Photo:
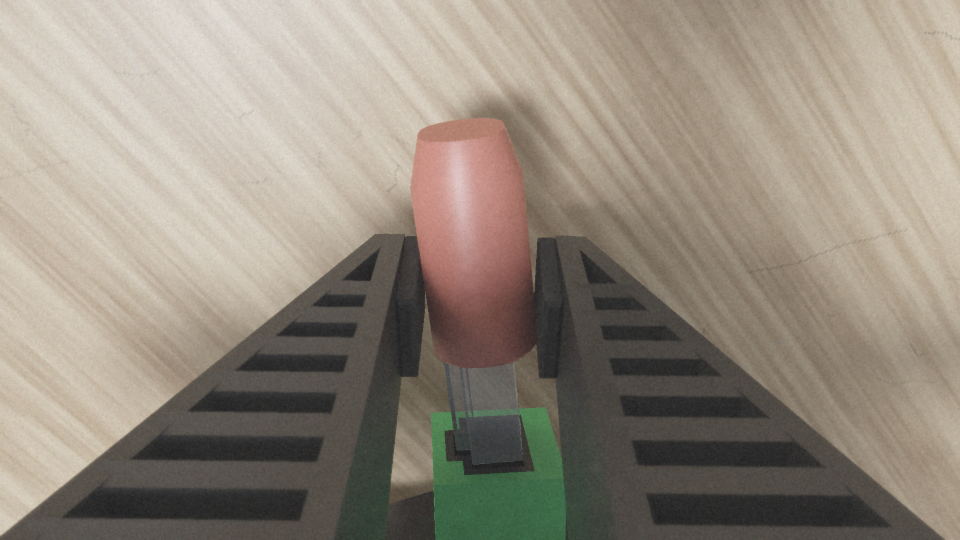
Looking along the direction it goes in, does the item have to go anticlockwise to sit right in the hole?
Yes
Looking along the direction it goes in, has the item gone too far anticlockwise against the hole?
No
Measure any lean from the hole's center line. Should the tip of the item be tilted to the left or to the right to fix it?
The tip should be tilted to the left.
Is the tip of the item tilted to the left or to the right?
The tip is tilted to the right.
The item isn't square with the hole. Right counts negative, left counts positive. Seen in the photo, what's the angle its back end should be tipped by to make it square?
-5.5°
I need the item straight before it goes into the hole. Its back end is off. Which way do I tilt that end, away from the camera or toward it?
Away from the camera.
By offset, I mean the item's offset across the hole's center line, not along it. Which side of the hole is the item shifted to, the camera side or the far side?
The camera side, 1.6 mm.
